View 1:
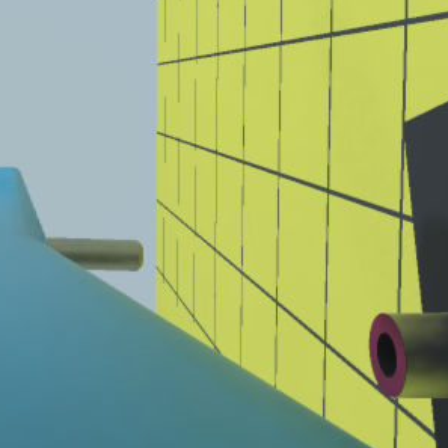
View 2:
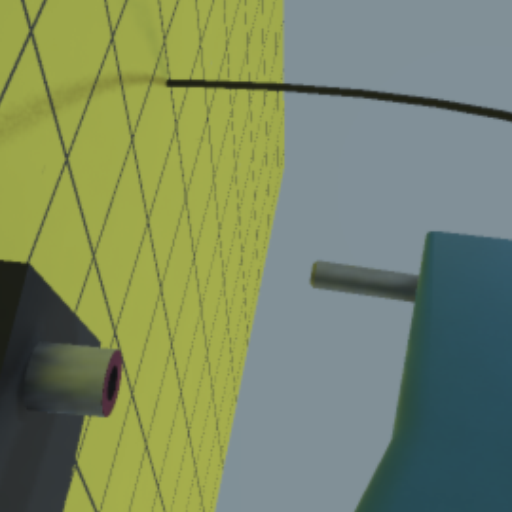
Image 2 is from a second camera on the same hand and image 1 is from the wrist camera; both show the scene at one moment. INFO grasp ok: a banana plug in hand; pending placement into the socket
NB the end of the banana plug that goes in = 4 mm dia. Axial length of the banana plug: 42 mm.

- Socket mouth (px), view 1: [387, 354]
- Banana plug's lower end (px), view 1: [141, 255]
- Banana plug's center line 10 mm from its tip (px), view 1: [64, 253]
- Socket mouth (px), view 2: [112, 383]
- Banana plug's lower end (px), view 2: [311, 273]
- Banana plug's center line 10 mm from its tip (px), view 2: [380, 283]
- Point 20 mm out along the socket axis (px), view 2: [274, 399]
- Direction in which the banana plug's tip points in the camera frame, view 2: [-0.98, -0.15, -0.12]
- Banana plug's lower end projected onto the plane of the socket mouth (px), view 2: [158, 256]
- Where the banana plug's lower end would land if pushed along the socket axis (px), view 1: [308, 255]
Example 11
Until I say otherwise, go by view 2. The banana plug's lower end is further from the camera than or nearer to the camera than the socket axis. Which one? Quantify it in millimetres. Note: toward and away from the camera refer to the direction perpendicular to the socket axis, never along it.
Further, 15.7 mm
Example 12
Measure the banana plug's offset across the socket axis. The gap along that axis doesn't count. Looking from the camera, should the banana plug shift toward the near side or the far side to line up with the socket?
Near side
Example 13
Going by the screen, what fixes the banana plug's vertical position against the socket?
Bring it lower
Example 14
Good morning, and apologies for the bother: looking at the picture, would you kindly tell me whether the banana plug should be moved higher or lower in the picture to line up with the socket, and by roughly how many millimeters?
Lower, by 17.0 mm
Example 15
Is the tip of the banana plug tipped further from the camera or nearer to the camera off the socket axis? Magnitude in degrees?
Nearer, 1°
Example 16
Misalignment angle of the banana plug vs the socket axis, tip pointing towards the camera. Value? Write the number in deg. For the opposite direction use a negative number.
1
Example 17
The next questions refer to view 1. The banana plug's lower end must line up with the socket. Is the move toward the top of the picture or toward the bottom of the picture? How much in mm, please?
Down, 11.1 mm
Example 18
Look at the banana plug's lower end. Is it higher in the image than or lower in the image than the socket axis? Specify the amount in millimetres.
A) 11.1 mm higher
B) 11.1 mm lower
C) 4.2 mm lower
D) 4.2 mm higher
A
